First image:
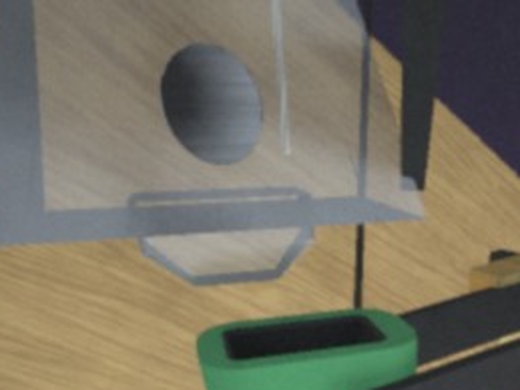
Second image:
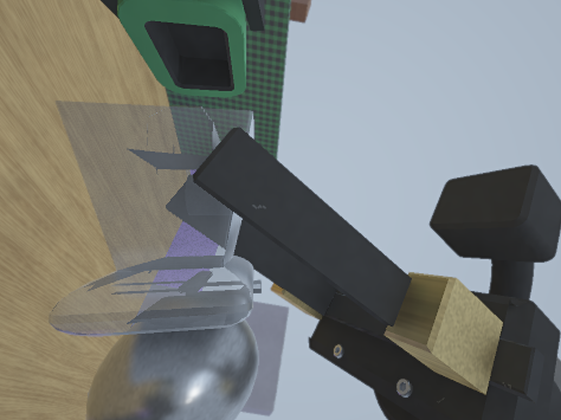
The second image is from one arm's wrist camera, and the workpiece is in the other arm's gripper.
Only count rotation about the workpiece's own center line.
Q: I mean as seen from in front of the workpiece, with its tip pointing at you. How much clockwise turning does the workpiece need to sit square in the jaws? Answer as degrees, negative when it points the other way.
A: -20

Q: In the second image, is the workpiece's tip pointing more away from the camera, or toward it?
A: Away

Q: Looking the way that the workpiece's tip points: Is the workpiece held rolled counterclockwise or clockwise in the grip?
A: Counterclockwise
